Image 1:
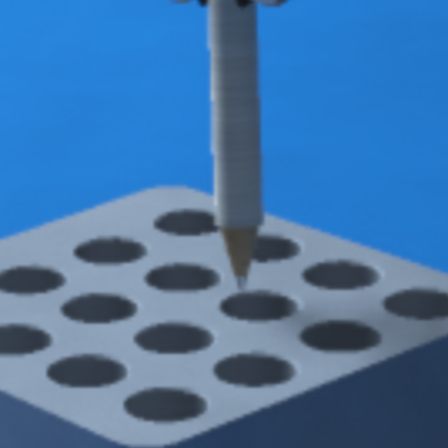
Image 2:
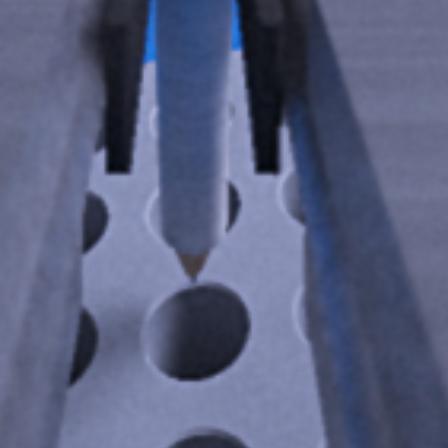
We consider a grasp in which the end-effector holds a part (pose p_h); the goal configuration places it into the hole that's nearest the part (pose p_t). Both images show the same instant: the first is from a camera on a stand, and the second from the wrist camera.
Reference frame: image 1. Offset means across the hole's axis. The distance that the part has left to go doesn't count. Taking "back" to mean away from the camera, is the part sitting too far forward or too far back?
too far forward

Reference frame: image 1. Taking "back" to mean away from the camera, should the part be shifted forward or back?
back

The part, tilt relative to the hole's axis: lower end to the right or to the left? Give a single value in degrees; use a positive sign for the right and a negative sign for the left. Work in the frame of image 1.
-1

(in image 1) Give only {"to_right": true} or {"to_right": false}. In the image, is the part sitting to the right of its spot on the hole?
{"to_right": false}

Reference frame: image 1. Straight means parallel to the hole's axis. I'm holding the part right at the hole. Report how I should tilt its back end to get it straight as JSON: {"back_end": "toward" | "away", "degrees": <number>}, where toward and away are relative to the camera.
{"back_end": "toward", "degrees": 13}

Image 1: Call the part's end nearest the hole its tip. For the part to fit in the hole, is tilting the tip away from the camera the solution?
Yes
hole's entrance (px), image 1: [260, 305]
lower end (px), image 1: [241, 291]
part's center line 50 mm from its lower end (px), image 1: [233, 29]
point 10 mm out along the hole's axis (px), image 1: [258, 257]
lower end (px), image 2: [192, 280]
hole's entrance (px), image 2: [195, 328]
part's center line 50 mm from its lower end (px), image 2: [193, 21]
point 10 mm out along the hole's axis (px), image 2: [183, 276]
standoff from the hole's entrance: 0.4 cm
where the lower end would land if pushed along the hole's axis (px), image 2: [197, 301]
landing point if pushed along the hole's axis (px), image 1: [242, 311]

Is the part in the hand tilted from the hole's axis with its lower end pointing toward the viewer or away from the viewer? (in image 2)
away

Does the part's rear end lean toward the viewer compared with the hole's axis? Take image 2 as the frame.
yes
